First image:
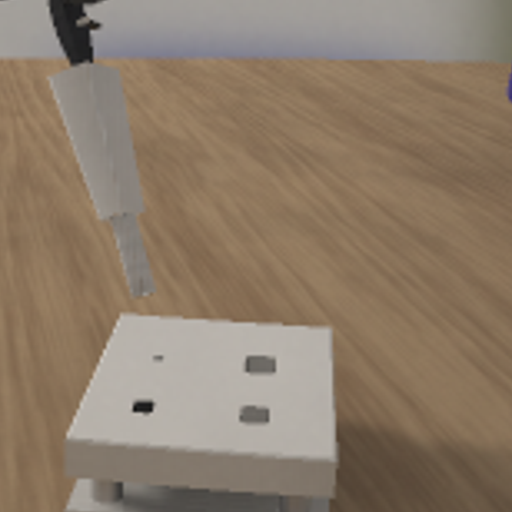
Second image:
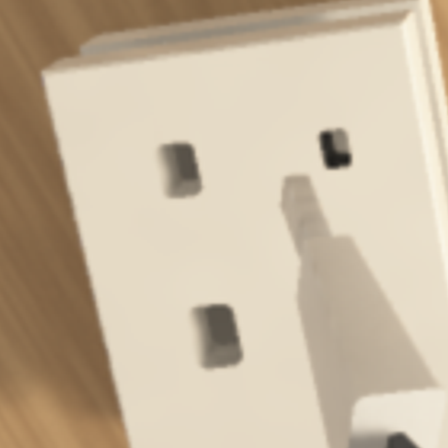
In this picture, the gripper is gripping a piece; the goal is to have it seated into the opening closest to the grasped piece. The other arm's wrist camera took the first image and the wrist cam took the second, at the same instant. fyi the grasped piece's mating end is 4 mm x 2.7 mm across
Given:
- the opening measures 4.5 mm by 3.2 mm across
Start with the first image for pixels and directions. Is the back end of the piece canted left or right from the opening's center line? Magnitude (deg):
left, 17°
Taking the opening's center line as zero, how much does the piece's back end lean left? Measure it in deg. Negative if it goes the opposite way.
+17
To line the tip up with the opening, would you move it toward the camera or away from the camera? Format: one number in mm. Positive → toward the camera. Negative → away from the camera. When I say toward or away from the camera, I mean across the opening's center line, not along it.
-1.6
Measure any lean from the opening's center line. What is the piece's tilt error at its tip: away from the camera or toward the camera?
The tip is off by 24° toward the camera.
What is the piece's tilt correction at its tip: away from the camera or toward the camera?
The tip needs 24° away from the camera.
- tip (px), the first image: [144, 295]
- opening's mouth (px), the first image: [143, 406]
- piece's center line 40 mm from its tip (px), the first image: [77, 46]
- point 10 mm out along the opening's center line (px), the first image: [144, 348]
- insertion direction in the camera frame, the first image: [-0.04, 0.96, 0.27]
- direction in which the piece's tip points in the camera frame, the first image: [0.27, 0.95, -0.13]
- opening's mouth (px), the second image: [335, 149]
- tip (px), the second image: [295, 191]
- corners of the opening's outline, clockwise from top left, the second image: [317, 131], [346, 127], [353, 166], [324, 170]
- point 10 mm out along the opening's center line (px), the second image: [317, 177]
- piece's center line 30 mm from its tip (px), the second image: [375, 401]
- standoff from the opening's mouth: 19.4 mm
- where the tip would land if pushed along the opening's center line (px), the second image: [332, 134]
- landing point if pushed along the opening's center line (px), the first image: [141, 411]
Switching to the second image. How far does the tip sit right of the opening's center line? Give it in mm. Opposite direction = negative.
-0.3
